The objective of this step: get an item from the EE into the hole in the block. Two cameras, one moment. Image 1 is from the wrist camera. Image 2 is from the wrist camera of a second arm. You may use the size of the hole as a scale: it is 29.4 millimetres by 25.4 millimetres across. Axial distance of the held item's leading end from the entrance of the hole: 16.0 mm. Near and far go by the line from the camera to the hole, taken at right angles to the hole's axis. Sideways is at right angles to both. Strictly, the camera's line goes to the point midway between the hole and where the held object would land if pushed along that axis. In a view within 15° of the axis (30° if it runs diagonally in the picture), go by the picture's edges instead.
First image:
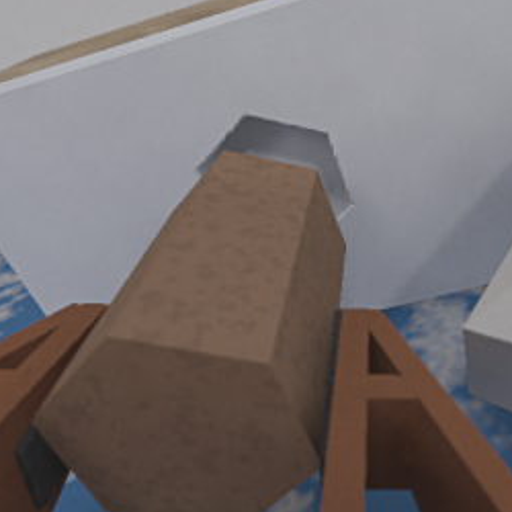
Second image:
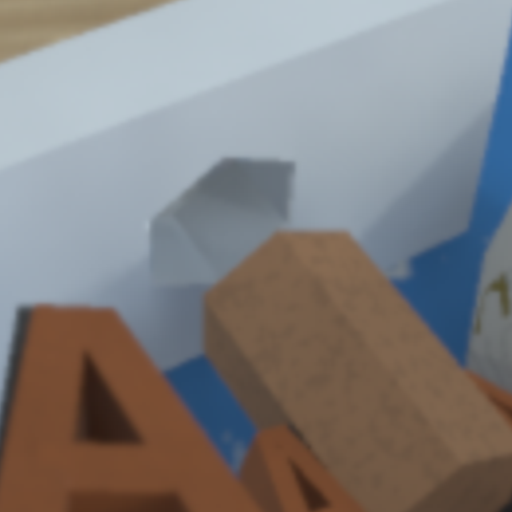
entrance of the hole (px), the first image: (275, 188)
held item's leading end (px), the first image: (260, 228)
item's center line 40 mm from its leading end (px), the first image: (195, 405)
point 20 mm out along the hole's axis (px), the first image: (256, 240)
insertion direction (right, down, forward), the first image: [-0.01, -0.49, 0.87]
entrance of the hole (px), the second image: (222, 223)
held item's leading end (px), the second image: (275, 291)
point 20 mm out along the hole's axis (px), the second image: (289, 310)
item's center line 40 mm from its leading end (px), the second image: (424, 488)
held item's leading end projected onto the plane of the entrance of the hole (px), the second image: (222, 223)
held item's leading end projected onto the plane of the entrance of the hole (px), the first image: (275, 188)
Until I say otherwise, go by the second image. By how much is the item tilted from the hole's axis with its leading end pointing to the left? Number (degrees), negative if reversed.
-0.3
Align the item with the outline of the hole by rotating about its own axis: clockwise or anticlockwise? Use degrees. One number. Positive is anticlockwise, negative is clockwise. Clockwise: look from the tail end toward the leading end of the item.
-1.0
